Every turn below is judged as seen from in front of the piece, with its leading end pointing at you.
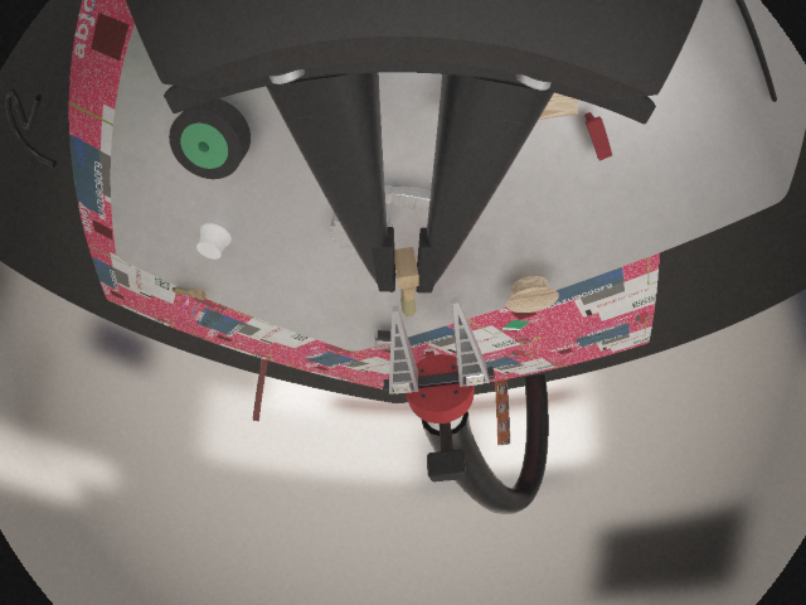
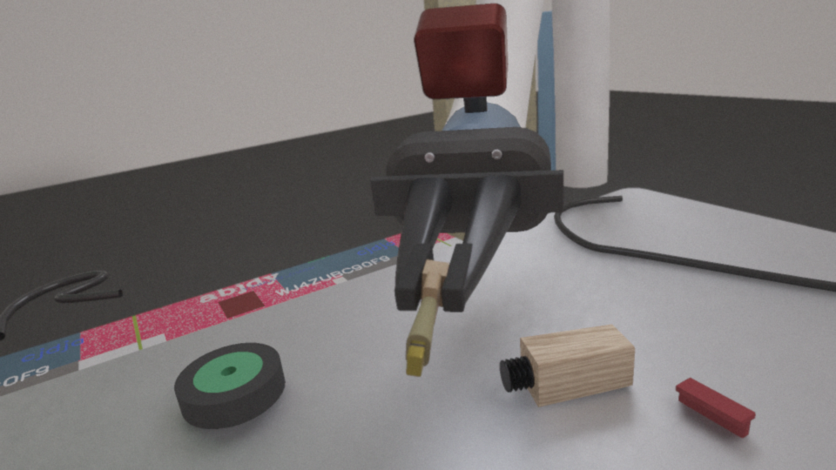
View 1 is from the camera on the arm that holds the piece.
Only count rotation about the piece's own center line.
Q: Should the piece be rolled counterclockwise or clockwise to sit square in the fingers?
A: counterclockwise
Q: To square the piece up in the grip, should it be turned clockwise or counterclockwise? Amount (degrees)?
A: 9.5 deg counterclockwise
